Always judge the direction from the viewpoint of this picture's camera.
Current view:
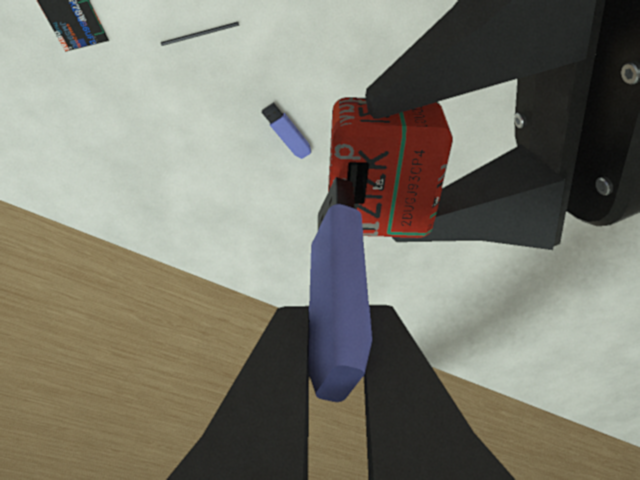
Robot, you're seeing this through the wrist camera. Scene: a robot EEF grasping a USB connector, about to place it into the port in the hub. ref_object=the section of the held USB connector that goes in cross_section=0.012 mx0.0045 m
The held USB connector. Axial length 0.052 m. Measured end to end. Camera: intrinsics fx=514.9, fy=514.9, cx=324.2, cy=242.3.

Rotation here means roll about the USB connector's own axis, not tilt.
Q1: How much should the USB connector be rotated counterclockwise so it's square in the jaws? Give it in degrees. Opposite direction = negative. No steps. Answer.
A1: 23

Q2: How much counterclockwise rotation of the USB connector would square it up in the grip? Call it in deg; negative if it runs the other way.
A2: 23

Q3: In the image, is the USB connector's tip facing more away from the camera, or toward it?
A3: away
